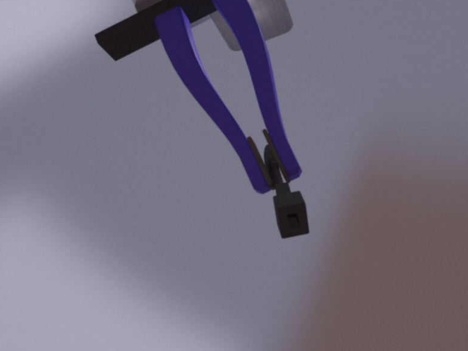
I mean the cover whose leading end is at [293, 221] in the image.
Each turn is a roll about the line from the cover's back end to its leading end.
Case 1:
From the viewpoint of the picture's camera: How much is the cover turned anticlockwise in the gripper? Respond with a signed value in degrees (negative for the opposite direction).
-16
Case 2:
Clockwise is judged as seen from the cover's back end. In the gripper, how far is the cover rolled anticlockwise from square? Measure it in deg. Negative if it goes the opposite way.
16
